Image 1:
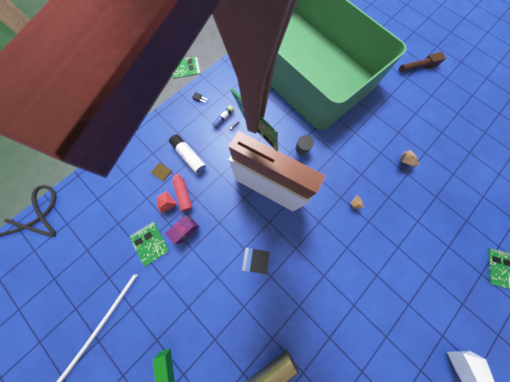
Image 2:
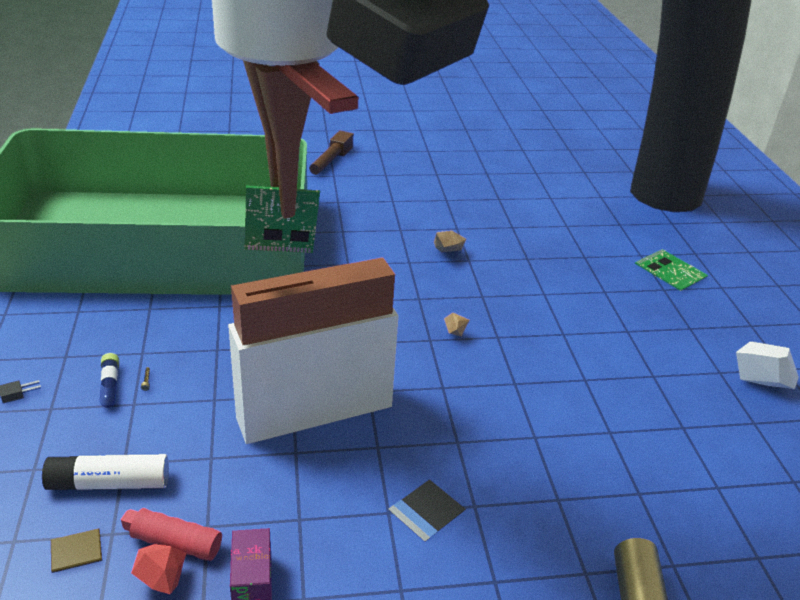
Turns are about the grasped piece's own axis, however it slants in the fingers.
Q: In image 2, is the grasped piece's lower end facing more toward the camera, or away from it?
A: Away

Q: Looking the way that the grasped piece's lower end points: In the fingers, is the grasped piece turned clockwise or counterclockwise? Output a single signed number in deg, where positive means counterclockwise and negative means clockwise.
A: -24

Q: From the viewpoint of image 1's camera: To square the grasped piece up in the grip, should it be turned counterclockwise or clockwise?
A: Counterclockwise

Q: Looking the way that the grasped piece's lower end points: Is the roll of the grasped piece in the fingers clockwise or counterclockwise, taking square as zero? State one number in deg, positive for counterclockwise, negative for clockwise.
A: -24

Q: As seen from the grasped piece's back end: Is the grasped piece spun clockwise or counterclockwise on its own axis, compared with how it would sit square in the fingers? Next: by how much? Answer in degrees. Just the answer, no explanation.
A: Clockwise, 24 deg
